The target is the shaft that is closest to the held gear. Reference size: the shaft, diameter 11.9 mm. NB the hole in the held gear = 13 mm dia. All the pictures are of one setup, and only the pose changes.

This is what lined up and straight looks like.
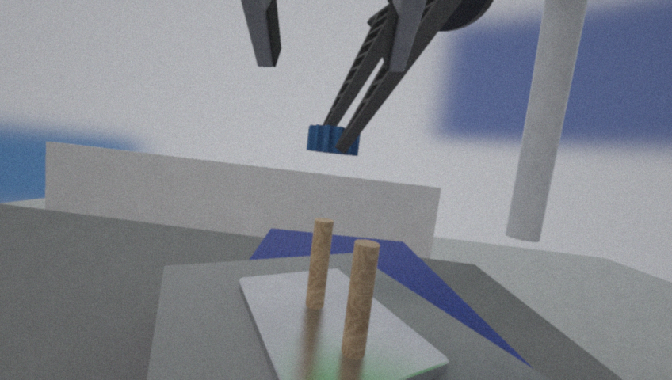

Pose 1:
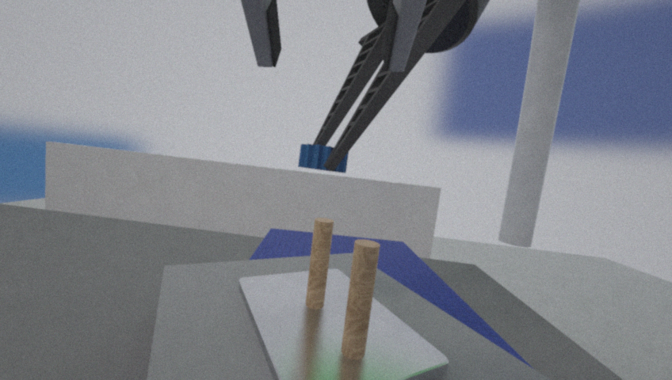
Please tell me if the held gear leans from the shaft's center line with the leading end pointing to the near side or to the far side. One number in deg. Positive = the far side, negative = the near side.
-3

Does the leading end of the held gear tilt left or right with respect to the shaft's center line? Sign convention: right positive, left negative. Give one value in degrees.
-1
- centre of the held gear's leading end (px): [321, 170]
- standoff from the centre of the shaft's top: 30 mm

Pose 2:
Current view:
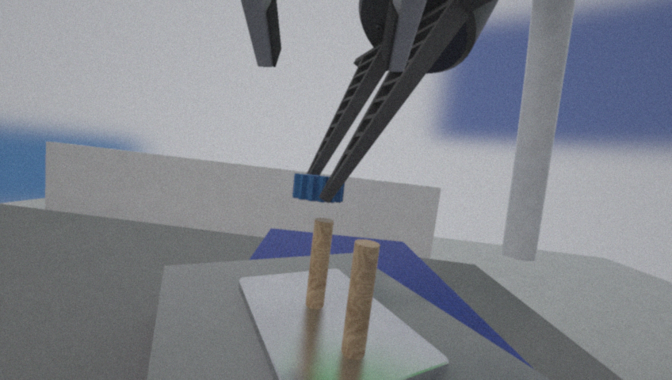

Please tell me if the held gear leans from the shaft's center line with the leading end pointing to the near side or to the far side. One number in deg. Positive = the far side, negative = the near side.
-2

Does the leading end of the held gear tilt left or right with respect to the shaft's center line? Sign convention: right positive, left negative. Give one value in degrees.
1
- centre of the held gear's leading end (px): [317, 199]
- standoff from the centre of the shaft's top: 12 mm
